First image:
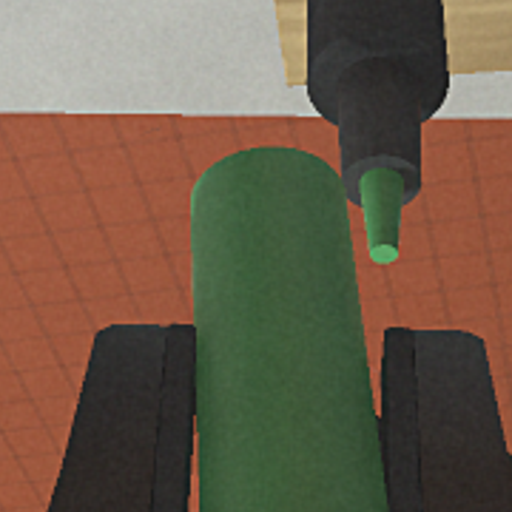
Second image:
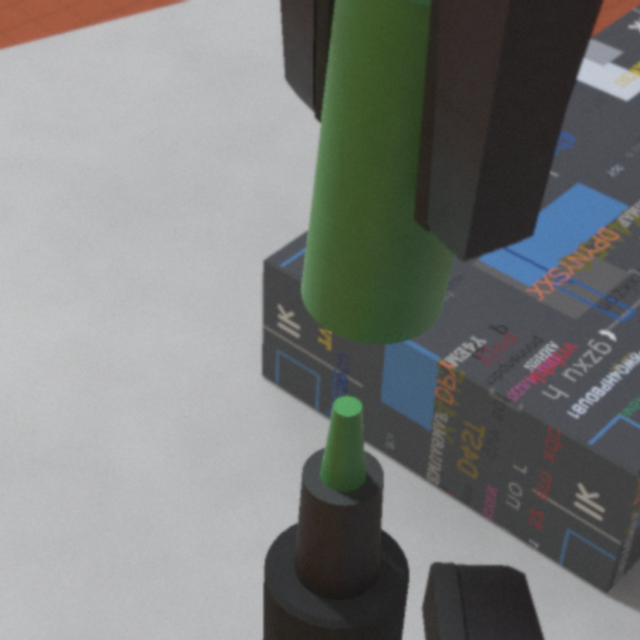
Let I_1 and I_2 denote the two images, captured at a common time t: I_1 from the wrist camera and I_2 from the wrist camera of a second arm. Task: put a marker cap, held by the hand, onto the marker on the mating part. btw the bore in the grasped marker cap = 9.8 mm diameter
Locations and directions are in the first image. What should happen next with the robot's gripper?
Swing the marker cap's back end 5° left, pivoting on its leading end. Move the marker cap 0.0104 m right and 0.0091 m farther from the camera. Then guide it straight on.
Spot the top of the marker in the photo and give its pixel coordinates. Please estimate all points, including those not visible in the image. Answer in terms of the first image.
(384, 254)
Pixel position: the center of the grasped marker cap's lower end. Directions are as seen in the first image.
(267, 200)
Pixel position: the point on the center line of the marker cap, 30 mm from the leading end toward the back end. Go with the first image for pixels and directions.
(292, 492)
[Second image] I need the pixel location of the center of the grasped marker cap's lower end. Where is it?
(371, 295)
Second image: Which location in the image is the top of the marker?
(347, 406)
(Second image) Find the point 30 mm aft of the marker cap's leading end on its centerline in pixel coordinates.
(417, 27)
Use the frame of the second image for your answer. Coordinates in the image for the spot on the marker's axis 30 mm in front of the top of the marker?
(366, 123)
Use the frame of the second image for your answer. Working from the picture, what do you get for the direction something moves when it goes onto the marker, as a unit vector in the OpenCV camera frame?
[0.01, 0.73, 0.69]
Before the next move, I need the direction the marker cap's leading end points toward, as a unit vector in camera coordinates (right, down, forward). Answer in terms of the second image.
[-0.05, 0.68, 0.73]
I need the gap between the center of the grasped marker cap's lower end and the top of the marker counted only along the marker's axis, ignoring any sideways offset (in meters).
0.0016 m
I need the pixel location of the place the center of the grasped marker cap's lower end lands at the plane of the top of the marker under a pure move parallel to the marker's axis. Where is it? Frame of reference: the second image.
(370, 308)
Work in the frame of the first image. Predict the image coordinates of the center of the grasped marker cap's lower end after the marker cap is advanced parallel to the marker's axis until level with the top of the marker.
(268, 186)
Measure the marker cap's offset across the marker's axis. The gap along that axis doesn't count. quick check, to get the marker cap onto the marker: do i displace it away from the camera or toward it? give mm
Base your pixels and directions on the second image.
toward the camera, 13.7 mm
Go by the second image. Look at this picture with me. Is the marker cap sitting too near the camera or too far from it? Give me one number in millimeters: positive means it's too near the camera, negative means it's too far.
-13.7 mm
